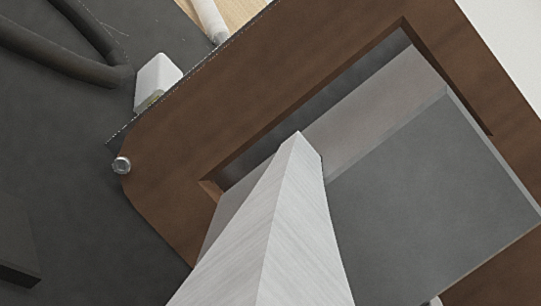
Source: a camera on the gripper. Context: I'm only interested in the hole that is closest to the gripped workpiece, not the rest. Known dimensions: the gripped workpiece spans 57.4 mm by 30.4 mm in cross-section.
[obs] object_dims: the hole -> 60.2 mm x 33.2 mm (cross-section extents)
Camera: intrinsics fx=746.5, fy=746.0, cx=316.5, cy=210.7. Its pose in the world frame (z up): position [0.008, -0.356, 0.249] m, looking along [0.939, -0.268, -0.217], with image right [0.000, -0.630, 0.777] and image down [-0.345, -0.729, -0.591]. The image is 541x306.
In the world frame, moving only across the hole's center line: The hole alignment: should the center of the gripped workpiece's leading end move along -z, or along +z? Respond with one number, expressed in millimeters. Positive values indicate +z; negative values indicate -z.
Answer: -1.0

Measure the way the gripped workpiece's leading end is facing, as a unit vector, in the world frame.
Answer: [1.00, 0.00, 0.00]

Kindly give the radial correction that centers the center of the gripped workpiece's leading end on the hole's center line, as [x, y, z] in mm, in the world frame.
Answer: [0.0, 2.0, -1.0]

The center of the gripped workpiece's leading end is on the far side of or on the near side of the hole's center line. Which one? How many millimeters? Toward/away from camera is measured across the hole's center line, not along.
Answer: 1.2 mm to the far side

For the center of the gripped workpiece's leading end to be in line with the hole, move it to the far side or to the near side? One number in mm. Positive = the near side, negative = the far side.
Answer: 1.2

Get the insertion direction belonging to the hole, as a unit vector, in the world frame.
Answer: [1.00, 0.00, 0.00]

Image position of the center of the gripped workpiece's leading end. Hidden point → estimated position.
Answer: (353, 169)

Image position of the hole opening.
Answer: (343, 159)

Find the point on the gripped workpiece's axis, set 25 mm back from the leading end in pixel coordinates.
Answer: (358, 204)

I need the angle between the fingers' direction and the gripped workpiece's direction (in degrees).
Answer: 0

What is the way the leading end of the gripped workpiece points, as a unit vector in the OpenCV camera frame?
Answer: [0.00, -0.35, 0.94]

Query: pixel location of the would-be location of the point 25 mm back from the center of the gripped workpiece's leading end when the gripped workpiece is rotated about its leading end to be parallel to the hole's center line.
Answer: (358, 204)

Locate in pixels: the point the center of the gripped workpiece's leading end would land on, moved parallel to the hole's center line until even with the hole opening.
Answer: (351, 162)
